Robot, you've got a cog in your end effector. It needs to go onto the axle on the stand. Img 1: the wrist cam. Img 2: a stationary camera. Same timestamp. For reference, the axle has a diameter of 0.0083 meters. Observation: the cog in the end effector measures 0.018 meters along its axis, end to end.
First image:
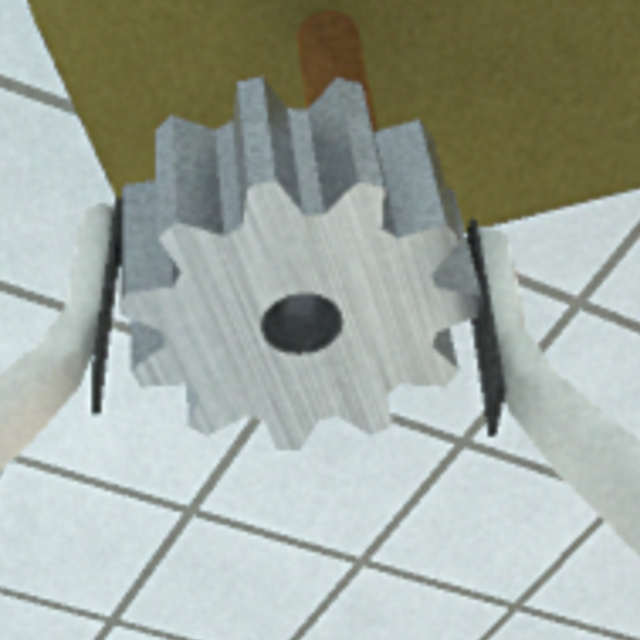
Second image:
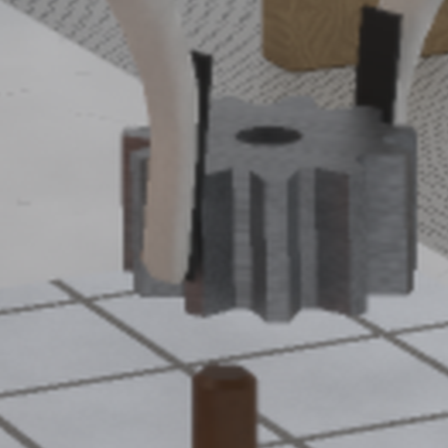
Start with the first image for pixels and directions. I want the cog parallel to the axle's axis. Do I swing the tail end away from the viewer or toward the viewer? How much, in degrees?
0.0°

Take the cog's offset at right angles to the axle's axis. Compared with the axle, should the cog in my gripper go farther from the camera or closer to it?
It should go farther from the camera.

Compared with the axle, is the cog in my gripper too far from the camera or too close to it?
It's too close to the camera.
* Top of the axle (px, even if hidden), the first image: (349,166)
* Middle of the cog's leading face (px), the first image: (287,215)
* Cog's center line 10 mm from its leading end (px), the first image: (295,272)
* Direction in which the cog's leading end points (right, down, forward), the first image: [-0.06, -0.70, 0.71]
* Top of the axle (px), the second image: (224,371)
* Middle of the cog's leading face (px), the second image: (270,273)
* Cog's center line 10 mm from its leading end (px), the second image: (269,198)
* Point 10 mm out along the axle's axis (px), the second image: (223,295)
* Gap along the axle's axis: 11.2 mm
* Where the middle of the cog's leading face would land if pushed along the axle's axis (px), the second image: (271,357)
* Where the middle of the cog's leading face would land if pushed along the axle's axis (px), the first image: (281,156)

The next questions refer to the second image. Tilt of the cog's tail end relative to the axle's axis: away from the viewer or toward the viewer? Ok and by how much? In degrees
Toward, 0.8°
